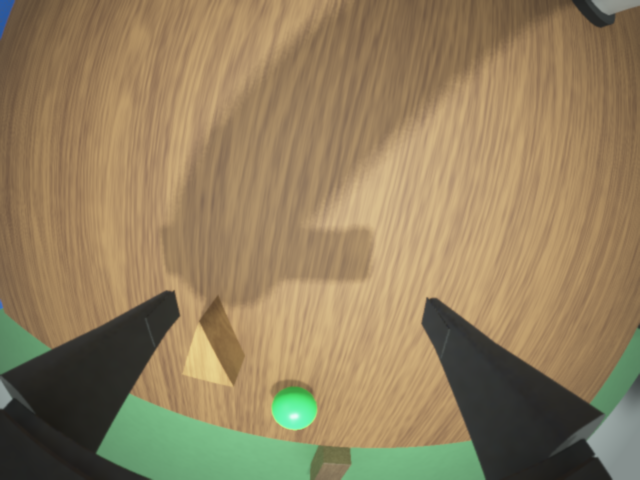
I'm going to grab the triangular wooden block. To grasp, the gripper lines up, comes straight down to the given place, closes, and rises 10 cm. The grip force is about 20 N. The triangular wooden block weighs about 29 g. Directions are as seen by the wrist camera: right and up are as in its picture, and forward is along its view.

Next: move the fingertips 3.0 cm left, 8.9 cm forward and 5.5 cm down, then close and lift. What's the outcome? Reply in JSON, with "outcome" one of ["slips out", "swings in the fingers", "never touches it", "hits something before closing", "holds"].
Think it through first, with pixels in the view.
Open fingertips: (206, 343) and (336, 351)
Their height above the table: 1.5 cm
Way in: a finger hits the triangular wooden block at (193, 355).
Answer: {"outcome": "hits something before closing"}

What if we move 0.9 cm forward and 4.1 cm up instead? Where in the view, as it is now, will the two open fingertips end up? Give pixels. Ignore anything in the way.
(185, 209) and (417, 211)
